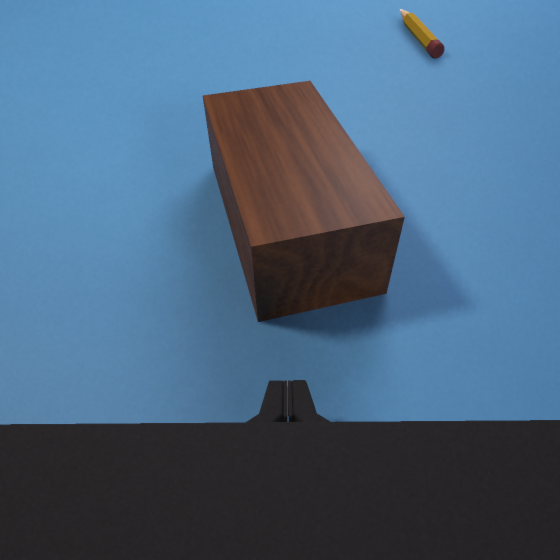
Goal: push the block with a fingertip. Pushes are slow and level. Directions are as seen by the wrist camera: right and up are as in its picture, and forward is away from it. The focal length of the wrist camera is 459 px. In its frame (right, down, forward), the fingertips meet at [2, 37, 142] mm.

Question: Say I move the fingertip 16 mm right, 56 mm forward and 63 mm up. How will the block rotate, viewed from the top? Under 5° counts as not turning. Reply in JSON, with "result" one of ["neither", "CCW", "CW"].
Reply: {"result": "CCW"}

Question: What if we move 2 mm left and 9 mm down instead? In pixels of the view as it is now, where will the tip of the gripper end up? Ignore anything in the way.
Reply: [282, 429]

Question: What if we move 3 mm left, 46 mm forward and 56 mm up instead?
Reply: [278, 233]
